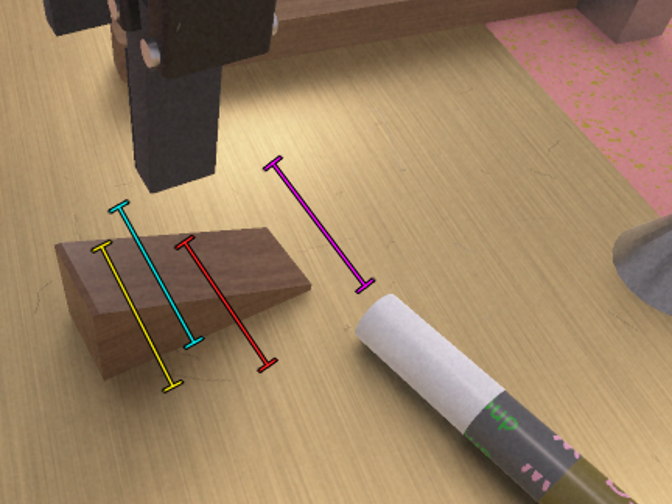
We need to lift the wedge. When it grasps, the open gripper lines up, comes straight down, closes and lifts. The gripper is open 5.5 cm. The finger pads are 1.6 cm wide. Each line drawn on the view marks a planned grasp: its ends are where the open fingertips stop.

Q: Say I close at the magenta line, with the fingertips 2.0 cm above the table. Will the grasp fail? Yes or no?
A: Yes
